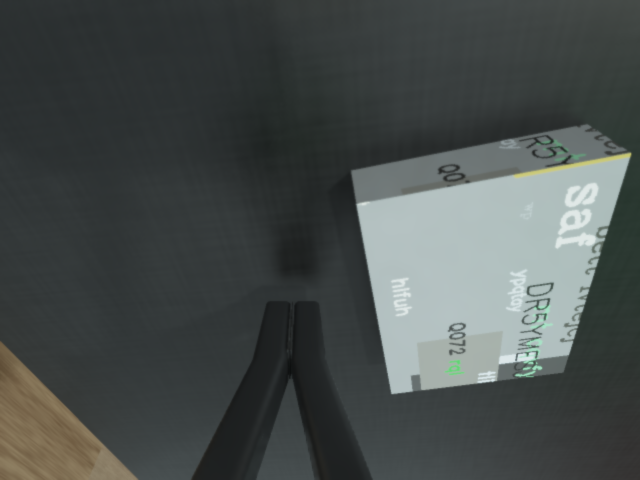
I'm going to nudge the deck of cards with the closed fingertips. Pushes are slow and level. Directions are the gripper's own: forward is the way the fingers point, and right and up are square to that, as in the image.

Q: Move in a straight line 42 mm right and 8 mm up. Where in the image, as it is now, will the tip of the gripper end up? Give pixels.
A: [412, 300]

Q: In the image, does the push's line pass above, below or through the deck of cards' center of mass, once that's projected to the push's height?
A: Through it

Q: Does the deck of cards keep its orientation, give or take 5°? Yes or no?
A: Yes

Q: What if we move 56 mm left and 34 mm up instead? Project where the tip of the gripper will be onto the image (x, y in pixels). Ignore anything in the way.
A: [106, 242]

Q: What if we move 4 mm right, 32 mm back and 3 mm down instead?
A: [302, 405]
